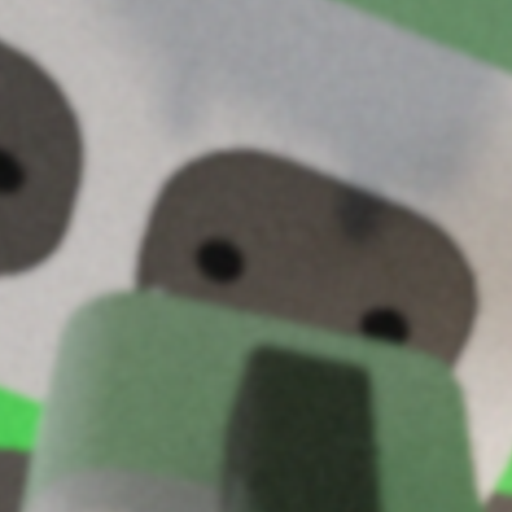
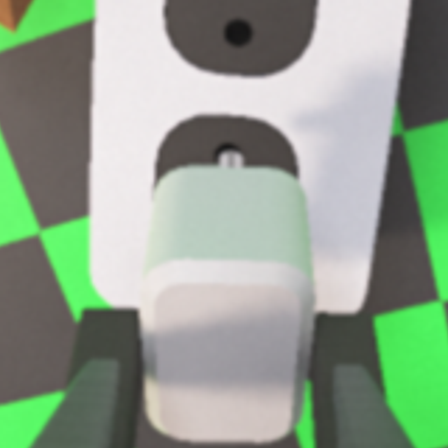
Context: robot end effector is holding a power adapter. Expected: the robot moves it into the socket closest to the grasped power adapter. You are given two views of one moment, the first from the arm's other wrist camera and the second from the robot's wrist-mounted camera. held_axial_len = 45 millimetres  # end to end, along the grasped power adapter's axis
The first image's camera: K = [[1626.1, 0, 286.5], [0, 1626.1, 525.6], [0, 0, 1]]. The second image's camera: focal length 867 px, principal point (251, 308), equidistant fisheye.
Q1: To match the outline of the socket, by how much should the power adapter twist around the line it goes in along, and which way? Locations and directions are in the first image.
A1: Clockwise, 3°.

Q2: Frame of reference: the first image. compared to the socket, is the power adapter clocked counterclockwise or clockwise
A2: counterclockwise

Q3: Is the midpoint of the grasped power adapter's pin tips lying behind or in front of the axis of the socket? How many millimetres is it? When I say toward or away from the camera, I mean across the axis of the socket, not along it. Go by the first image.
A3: In front, 1.3 mm

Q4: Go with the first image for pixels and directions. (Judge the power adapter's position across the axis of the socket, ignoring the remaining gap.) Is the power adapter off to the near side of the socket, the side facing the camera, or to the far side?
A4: near

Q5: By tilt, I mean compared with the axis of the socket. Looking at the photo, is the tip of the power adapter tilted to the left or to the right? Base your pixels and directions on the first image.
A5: To the left.

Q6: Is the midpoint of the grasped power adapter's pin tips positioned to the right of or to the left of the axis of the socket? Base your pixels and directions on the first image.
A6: Left

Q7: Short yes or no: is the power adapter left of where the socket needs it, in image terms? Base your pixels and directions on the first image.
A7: Yes
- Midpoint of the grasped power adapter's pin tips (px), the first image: (251, 324)
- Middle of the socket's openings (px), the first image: (302, 294)
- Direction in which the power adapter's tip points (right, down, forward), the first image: [-0.01, -0.65, 0.76]
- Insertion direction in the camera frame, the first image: [0.22, -0.62, 0.75]
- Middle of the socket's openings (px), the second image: (224, 200)
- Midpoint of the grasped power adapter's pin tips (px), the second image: (230, 202)
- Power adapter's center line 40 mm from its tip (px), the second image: (226, 346)
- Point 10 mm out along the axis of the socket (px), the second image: (221, 218)
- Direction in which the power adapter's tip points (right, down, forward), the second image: [-0.01, -0.65, 0.76]
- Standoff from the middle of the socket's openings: 10.7 mm
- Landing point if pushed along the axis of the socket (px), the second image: (232, 184)
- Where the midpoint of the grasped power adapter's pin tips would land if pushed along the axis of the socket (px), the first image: (274, 271)

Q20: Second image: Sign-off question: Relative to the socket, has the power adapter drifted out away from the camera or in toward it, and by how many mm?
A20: In toward the camera, 3.8 mm

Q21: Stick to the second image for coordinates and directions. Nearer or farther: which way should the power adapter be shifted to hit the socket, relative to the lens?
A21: Farther

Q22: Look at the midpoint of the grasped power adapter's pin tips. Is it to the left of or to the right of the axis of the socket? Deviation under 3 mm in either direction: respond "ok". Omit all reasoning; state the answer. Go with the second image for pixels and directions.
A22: ok

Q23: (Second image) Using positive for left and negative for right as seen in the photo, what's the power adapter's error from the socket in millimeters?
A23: -1.2 mm
